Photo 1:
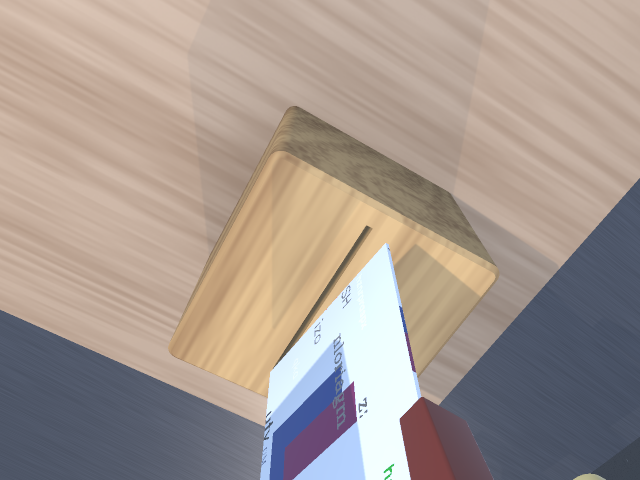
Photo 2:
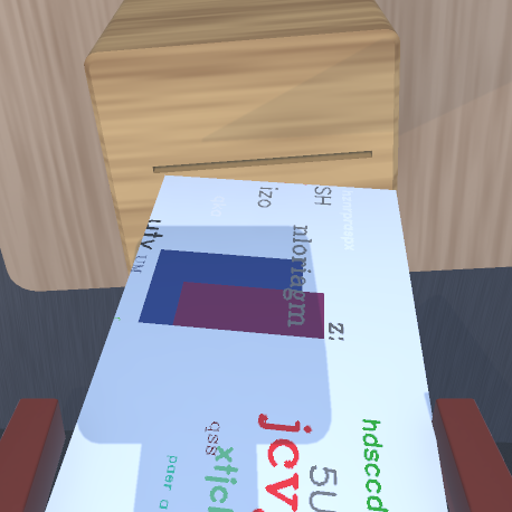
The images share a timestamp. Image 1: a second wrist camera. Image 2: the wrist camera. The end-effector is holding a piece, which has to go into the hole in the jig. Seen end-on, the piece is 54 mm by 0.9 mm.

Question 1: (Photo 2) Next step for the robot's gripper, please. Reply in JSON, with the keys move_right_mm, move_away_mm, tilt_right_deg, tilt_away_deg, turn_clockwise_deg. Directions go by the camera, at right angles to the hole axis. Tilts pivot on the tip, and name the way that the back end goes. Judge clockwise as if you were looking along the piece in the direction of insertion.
{"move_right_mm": -3.7, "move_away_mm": 0.4, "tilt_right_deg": 6, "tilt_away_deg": -5, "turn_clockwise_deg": -5}
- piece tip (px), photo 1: x=324, y=313
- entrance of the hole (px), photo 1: x=319, y=303
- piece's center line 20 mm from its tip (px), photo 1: x=325, y=369
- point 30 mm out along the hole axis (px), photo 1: x=317, y=370
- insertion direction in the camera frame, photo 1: [0.01, -0.42, 0.91]
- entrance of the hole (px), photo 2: x=262, y=162
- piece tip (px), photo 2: x=278, y=183
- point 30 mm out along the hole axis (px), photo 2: x=265, y=239
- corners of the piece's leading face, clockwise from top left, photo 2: x=171, y=175, x=389, y=189, x=389, y=192, x=171, y=178
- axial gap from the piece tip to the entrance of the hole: 10.5 mm
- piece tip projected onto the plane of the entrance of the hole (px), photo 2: x=276, y=159
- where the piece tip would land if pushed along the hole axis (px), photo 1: x=324, y=293
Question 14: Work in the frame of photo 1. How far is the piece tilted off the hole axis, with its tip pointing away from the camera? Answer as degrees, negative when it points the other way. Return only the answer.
-8
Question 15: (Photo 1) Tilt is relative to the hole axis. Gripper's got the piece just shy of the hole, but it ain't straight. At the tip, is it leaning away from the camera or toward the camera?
Toward
